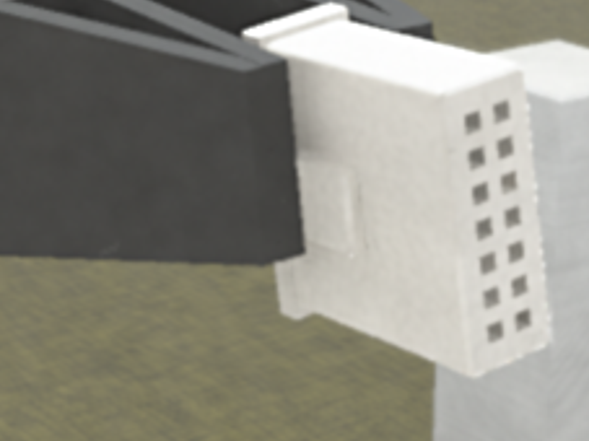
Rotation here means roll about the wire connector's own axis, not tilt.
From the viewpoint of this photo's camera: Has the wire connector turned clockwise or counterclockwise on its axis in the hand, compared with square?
counterclockwise
